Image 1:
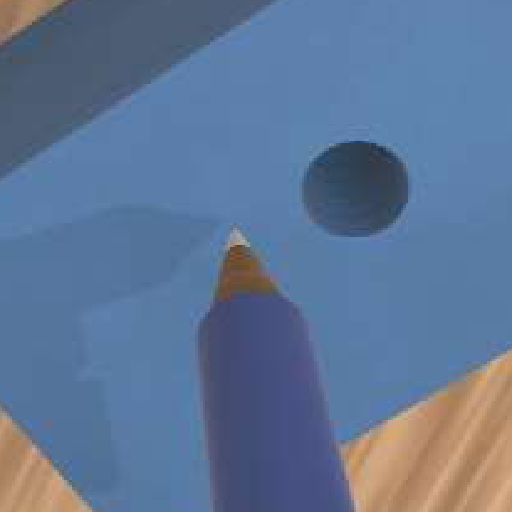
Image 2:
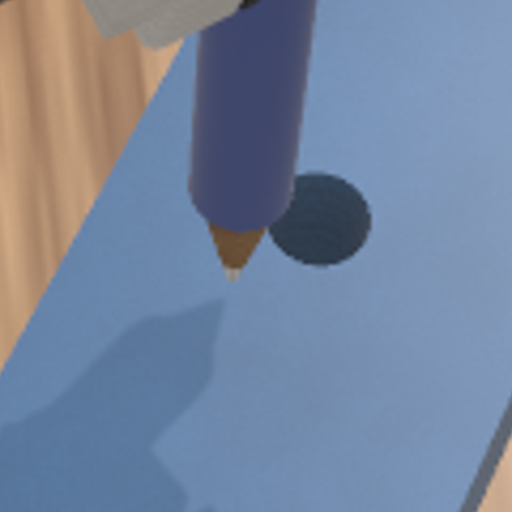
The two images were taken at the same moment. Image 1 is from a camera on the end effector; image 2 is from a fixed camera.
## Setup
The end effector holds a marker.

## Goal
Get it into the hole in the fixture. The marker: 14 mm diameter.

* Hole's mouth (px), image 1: (355, 190)
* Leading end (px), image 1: (235, 234)
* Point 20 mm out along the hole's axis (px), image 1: (381, 270)
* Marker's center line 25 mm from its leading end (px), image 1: (253, 340)
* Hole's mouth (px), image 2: (318, 219)
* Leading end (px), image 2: (232, 277)
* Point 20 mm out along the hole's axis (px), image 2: (330, 151)
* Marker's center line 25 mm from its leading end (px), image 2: (240, 187)
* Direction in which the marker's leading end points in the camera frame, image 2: [0.01, 0.55, 0.84]
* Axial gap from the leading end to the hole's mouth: 4.6 mm
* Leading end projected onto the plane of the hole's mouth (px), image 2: (230, 291)
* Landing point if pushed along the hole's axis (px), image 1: (232, 216)

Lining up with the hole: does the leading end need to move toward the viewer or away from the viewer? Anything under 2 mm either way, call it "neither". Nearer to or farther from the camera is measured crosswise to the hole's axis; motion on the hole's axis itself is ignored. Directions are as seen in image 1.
neither

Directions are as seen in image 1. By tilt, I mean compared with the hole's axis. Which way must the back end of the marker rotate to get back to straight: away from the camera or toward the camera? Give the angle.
Away from the camera, 2°

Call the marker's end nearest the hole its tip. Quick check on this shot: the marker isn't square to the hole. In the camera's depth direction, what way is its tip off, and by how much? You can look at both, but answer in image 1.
Away from the camera, 2°

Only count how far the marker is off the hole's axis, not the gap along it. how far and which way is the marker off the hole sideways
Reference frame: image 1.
17.4 mm left
